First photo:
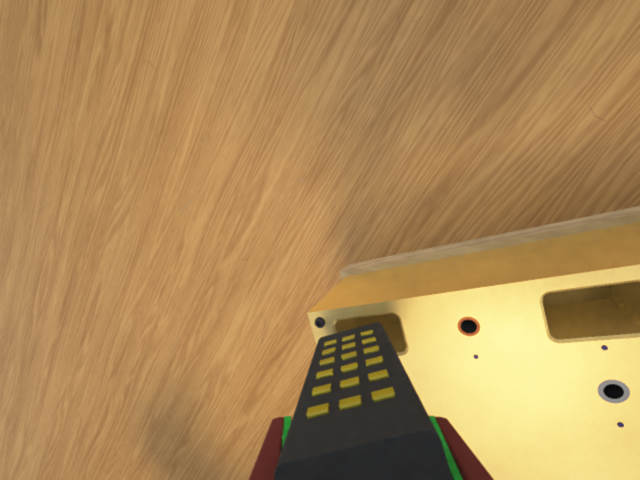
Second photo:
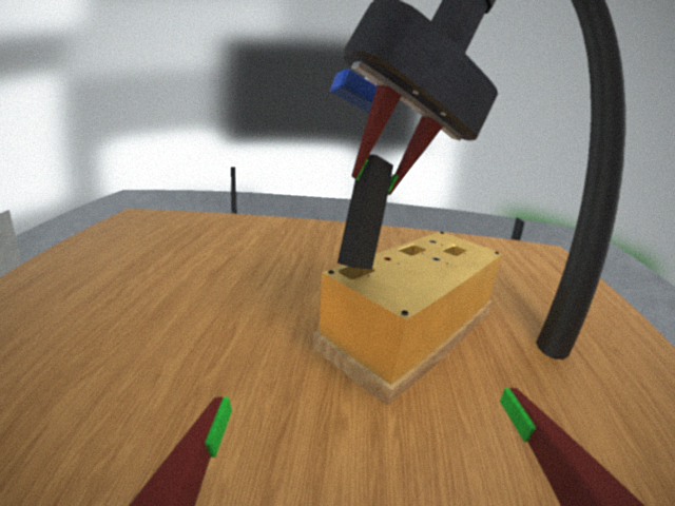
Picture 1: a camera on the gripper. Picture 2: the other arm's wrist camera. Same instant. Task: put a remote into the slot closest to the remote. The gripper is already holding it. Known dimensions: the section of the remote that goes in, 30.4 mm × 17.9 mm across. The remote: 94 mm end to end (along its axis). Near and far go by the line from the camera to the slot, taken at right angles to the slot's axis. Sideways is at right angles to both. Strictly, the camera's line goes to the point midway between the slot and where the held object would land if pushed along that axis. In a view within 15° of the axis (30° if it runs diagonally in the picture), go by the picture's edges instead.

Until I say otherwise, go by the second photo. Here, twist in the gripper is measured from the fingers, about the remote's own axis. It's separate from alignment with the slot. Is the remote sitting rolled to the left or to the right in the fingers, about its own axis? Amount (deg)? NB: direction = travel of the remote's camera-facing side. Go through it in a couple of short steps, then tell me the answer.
Across its leading end, its midline runs from (347, 264) to (363, 268)
Square in the fingers, that would run from (349, 264) to (361, 268)
So it's rolled about 16° to the right
=> right, 16 degrees
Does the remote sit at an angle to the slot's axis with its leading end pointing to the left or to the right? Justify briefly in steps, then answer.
Leading end at (355, 266)
50 mm back along its center line: (367, 209)
If it were straight, that would be at (360, 209)
The difference has a component of 7.1 px to the right
At about 1.21 px/mm, that's 7.1 / 1.21 = 5.9 mm
Its tail end leans asin(5.9 / 50) = 7° that way, so its leading end points to the left
=> left
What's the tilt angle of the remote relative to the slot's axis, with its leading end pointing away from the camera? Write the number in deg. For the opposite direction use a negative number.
-20
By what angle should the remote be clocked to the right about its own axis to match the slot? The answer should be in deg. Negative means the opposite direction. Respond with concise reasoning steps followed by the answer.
Across its leading end, its midline runs from (347, 264) to (363, 268)
Matched to the slot, that would run from (347, 264) to (362, 268)
So it's rolled about 2° to the right
=> -2
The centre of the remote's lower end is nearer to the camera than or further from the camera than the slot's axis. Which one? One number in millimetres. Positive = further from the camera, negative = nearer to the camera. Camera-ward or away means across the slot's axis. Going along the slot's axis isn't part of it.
-5.8
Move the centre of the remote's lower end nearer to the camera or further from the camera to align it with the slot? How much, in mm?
further, 5.8 mm
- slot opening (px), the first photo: (368, 336)
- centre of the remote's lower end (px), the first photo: (354, 349)
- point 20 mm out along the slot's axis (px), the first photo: (357, 358)
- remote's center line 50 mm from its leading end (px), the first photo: (357, 394)
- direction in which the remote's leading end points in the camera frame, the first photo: [0.09, 0.03, 1.00]
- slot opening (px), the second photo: (357, 270)
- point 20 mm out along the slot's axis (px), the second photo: (359, 249)
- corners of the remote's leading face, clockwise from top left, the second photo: (335, 262), (357, 265), (373, 269), (351, 267)
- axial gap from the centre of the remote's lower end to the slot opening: 6.6 mm
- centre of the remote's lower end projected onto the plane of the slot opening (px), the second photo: (354, 273)
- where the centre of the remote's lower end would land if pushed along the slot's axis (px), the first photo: (358, 342)
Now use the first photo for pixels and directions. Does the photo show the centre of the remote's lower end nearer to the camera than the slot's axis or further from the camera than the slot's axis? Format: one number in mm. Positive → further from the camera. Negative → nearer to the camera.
+5.5
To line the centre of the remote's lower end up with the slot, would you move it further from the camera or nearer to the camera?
nearer
